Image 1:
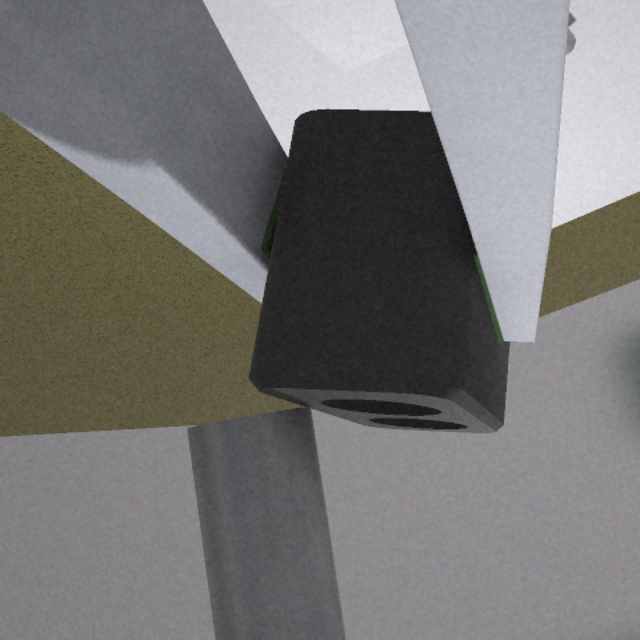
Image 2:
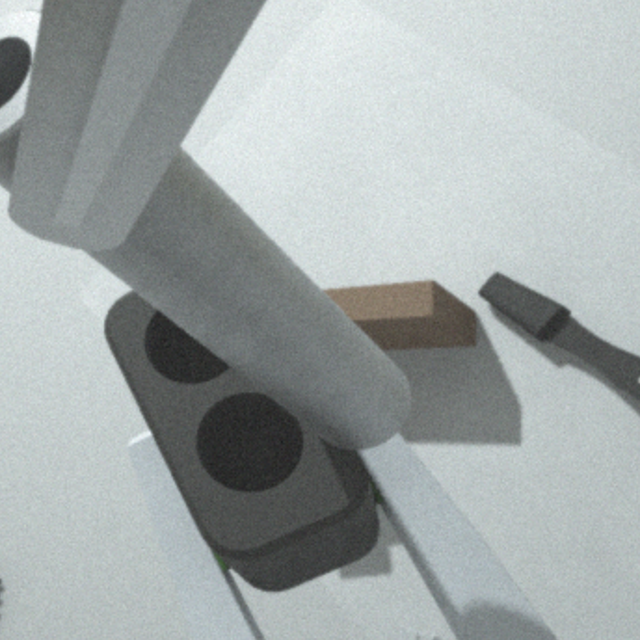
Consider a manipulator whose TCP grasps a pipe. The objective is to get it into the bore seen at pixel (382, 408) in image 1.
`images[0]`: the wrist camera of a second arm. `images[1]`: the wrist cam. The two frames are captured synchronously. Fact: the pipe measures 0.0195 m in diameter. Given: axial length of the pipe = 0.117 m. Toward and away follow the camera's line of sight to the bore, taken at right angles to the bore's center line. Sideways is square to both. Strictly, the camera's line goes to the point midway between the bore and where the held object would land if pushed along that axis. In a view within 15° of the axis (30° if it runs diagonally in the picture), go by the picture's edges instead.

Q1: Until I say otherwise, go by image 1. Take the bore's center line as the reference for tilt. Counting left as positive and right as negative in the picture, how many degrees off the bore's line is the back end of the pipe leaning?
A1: -16°
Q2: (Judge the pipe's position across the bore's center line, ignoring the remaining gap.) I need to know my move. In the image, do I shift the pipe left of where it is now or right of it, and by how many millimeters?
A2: Right of it, 21.3 mm
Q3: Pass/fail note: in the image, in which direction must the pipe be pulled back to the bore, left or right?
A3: Right
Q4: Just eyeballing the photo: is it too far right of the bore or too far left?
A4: It's too far left.
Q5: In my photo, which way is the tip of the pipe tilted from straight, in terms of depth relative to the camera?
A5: Toward the camera
